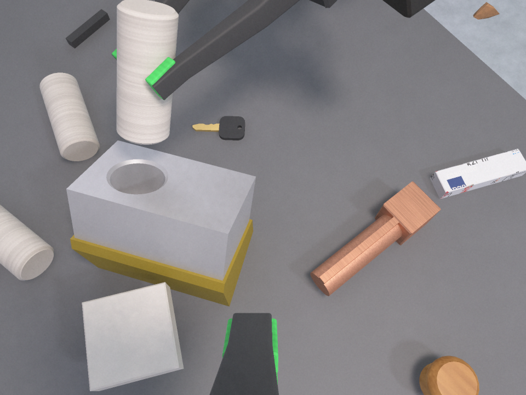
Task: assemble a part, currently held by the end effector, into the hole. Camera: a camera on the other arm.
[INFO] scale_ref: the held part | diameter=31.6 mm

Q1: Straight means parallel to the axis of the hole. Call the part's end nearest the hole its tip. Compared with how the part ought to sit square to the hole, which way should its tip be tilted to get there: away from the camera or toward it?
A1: Away from the camera
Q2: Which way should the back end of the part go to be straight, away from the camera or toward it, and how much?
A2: Toward the camera, 2 degrees.
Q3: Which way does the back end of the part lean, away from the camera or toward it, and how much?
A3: Away from the camera, 2 degrees.
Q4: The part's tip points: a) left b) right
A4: a
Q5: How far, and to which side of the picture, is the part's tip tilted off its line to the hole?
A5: 4° to the left
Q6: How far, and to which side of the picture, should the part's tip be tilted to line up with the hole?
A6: 4° to the right
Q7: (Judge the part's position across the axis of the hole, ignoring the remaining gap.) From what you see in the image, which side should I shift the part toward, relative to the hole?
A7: The left
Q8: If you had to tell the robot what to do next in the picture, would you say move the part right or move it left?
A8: I'd say move it left.
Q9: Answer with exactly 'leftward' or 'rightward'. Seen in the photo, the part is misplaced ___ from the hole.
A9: rightward
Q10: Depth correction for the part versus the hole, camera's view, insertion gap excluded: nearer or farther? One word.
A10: nearer
